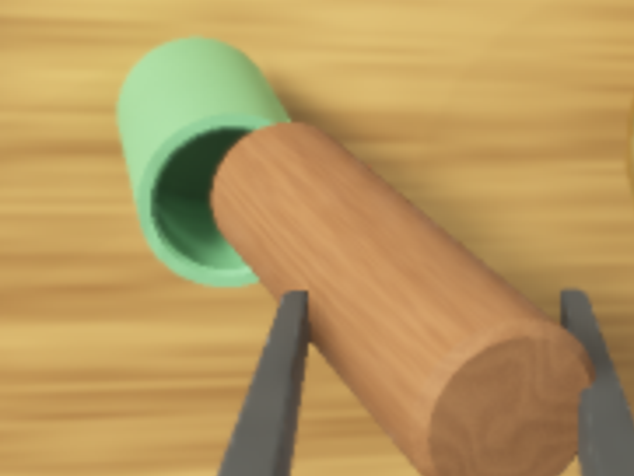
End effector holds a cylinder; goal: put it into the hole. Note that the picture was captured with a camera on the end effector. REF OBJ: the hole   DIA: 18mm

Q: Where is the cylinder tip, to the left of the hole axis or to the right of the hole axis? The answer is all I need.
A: Right
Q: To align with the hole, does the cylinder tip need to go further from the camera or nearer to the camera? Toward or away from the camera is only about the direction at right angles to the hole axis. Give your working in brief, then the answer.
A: Tip at (281, 190), hole at (231, 202)
Gap along the axis ≈ 8.4 mm
Pushed straight in, it lands at (270, 168)
Its miss has a component of 16.0 px nearer to the camera
Scale that way ≈ 7.84 px/mm
Offset = 16.0 / 7.84 = 2.0 mm
Answer: Further
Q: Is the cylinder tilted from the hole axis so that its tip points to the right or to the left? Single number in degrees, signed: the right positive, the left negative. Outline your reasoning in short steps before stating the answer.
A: Tip at (281, 190)
50 mm back along its center line: (456, 364)
If it were straight, that would be at (373, 378)
The difference has a component of 81.9 px to the right
At about 11.54 px/mm, that's 81.9 / 11.54 = 7.1 mm
Its tail end leans asin(7.1 / 50) = 8° that way, so its tip points to the left
Answer: -8
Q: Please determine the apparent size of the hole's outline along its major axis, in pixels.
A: 150
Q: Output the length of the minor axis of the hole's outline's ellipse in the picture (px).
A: 139
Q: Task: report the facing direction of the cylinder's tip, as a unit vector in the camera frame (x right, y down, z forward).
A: [-0.41, -0.34, 0.85]
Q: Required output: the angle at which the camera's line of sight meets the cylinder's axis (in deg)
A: 25
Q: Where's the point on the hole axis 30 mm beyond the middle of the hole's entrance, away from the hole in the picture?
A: (268, 298)
